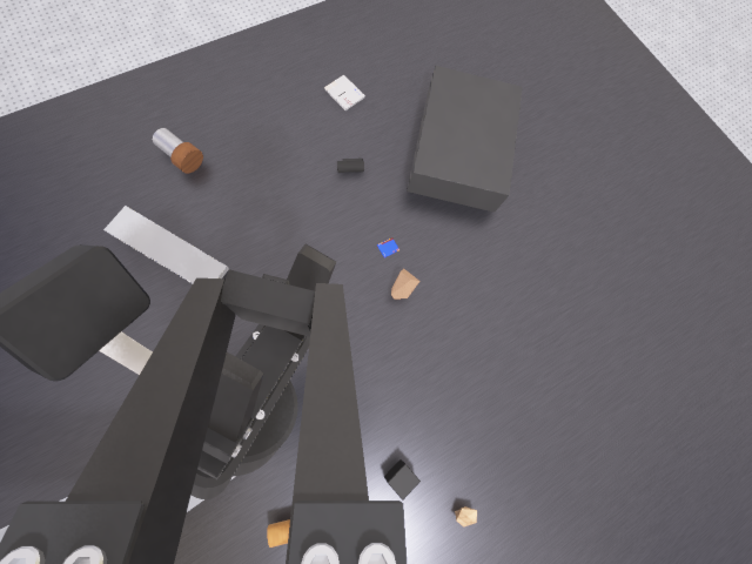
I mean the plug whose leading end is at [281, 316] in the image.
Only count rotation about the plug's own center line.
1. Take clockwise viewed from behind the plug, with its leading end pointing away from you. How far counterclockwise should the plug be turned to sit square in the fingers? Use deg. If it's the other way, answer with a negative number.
+12.4
